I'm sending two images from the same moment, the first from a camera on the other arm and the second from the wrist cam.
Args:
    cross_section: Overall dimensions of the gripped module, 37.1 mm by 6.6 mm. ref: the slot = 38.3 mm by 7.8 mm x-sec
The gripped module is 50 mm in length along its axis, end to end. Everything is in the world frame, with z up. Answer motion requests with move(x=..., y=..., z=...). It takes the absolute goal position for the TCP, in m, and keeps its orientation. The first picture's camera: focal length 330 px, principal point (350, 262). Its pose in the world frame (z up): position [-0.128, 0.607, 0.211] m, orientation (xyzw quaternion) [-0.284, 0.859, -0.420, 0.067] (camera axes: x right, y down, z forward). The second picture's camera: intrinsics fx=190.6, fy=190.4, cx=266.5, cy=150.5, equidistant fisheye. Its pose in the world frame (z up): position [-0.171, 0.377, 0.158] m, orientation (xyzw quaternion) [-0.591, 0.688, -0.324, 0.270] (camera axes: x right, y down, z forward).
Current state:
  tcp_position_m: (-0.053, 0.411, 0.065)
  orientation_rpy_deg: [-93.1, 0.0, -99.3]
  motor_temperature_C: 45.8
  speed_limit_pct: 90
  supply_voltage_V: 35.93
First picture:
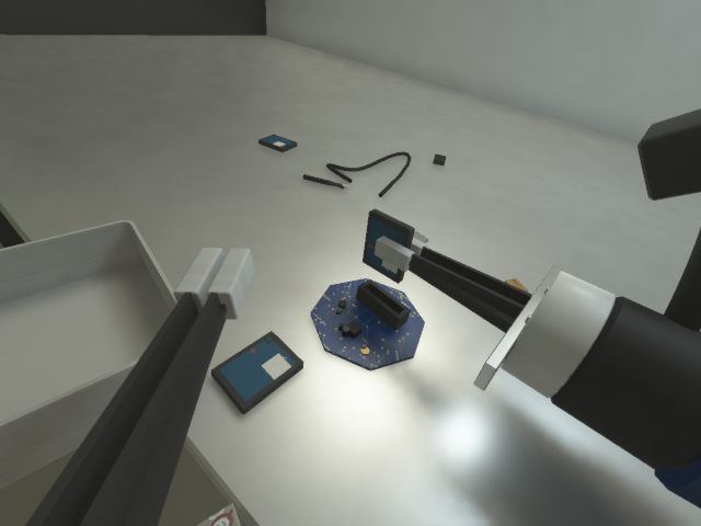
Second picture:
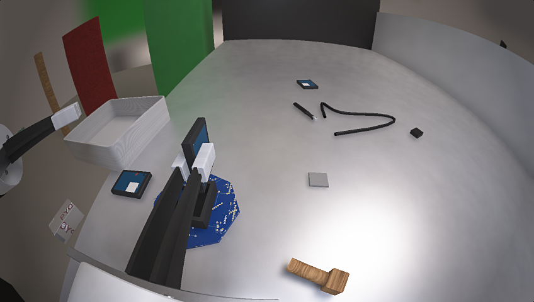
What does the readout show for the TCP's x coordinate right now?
-0.053 m
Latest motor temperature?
45.8 C
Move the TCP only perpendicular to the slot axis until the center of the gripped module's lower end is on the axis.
move(x=-0.063, y=0.419, z=0.065)
